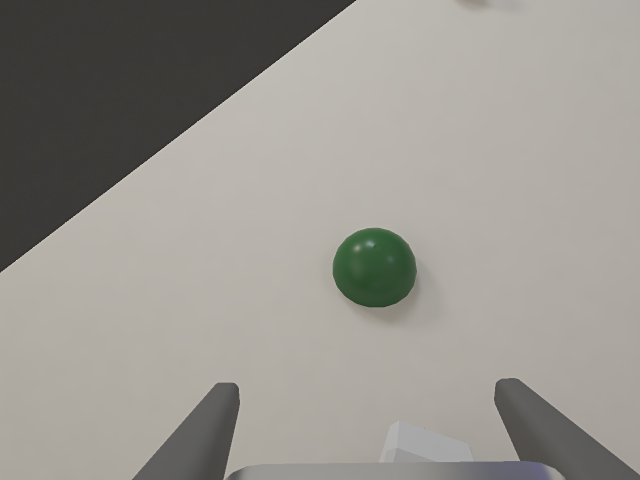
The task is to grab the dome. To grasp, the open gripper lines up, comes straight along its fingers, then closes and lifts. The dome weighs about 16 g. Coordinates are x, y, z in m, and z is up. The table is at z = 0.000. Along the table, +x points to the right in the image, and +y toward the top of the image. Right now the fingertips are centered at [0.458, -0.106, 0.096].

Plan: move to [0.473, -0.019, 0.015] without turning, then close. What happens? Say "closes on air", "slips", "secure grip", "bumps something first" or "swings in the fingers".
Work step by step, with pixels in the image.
Open fingertips: [308, 268] and [450, 265]
Their height above the table: 0.015 m
Way in: clear.
The fingers overlap it by 0.009 m from their tips.
They meet a corner or a slope.
That's too steep for friction to hold.
Answer: slips
